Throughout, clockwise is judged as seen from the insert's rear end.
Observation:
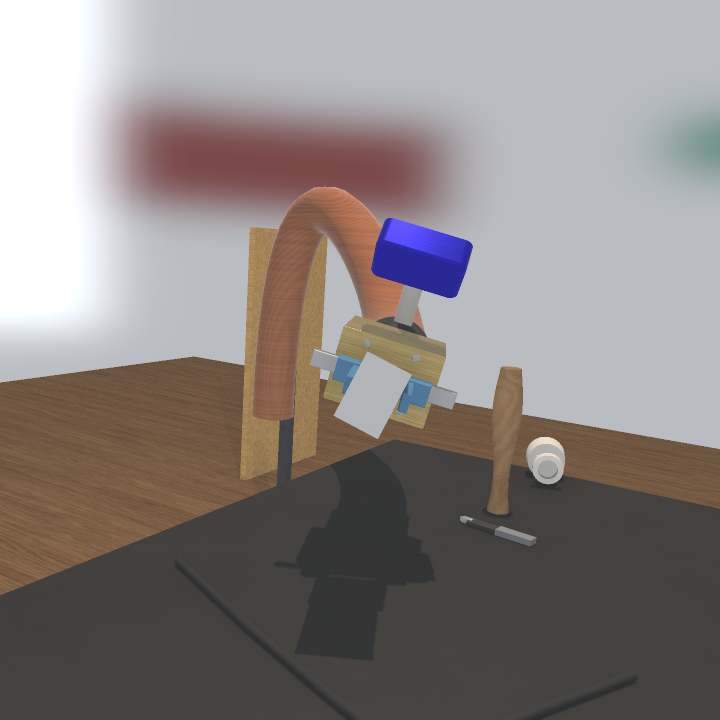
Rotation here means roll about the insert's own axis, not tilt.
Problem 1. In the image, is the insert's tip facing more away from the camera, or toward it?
Toward
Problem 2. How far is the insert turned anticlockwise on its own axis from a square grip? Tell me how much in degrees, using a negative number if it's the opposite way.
10
